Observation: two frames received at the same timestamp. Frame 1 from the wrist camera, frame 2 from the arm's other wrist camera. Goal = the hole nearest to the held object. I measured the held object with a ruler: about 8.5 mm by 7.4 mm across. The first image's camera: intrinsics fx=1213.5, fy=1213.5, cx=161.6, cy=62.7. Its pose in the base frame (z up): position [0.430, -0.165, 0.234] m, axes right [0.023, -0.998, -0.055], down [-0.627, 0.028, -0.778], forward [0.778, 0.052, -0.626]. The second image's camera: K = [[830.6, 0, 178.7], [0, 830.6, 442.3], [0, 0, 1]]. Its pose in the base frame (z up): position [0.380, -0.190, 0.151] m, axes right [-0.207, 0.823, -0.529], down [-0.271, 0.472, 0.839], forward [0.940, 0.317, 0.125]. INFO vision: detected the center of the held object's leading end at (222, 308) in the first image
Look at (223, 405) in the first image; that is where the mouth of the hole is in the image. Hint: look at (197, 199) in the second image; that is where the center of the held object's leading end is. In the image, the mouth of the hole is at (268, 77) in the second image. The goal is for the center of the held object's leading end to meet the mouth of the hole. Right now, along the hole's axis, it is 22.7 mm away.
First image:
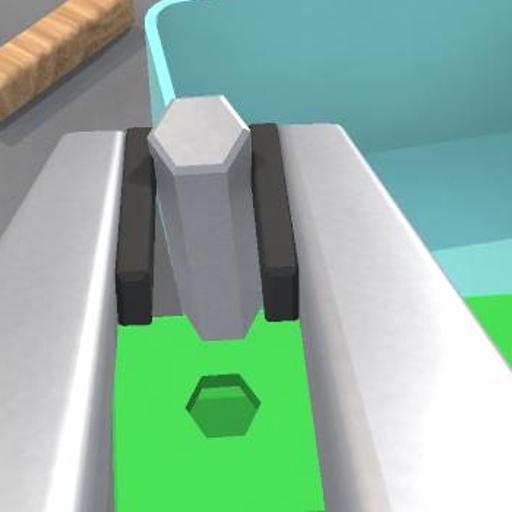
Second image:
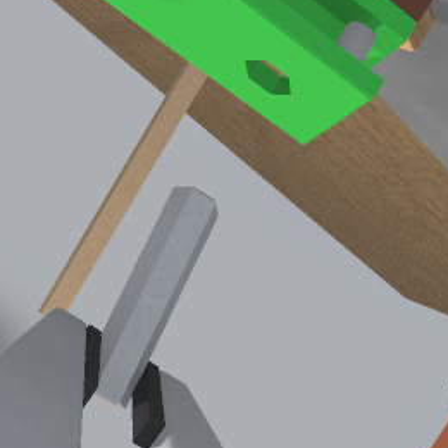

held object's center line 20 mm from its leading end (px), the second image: (143, 309)
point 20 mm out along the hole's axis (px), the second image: (206, 184)
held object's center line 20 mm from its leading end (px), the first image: (210, 220)
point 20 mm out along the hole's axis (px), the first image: (221, 323)
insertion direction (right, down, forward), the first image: [0.05, 0.65, 0.76]
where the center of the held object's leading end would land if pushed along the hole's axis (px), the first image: (223, 403)
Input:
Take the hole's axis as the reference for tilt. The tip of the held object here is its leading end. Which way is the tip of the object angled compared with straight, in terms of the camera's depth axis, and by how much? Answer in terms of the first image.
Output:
Away from the camera, 6°
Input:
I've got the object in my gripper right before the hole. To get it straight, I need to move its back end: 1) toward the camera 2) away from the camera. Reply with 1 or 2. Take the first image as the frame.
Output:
2
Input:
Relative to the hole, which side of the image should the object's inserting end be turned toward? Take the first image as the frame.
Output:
Left
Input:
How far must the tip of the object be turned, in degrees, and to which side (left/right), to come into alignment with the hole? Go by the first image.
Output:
3 degrees, left
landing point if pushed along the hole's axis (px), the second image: (267, 77)
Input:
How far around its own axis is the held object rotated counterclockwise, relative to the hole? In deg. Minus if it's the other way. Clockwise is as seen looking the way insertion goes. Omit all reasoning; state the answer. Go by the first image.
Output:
-3
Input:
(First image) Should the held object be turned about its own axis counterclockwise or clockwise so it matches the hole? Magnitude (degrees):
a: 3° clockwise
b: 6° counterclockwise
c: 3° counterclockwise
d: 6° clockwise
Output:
c
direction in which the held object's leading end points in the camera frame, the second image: [0.42, -0.90, 0.13]
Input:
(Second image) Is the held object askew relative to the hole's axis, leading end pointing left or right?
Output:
left
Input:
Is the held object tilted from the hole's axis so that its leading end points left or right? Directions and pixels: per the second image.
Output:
left
